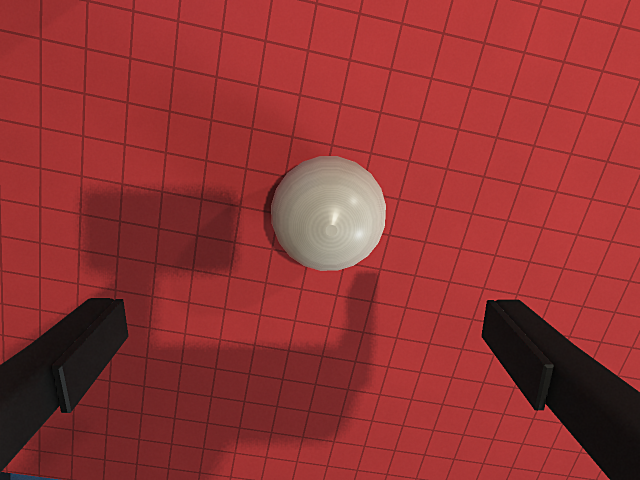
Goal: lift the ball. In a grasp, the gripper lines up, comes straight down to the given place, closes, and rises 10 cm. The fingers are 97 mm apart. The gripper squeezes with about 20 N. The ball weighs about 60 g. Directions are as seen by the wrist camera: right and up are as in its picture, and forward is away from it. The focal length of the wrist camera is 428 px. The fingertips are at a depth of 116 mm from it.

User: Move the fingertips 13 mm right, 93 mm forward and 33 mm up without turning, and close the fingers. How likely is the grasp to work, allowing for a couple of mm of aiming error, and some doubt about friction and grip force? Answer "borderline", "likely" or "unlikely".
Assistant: likely

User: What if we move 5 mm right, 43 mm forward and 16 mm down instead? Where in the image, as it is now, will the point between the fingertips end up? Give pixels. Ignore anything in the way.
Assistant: (323, 338)

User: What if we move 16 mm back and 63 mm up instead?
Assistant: (305, 62)

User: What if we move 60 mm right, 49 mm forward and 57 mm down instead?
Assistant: (467, 442)

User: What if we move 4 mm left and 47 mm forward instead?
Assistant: (300, 295)

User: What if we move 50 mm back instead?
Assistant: (297, 375)

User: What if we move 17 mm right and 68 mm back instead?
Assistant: (436, 425)
